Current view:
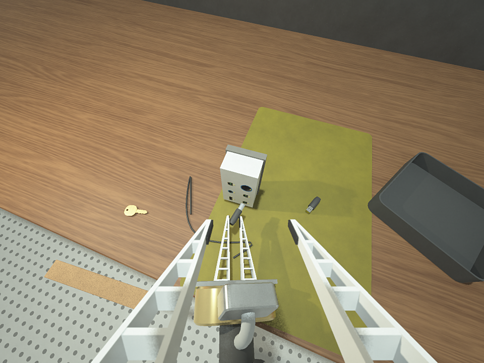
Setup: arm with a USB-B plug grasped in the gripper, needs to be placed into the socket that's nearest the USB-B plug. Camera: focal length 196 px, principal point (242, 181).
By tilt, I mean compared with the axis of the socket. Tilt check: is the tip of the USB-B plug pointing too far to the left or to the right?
right
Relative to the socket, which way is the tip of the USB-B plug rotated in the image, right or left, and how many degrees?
Right, 12 degrees
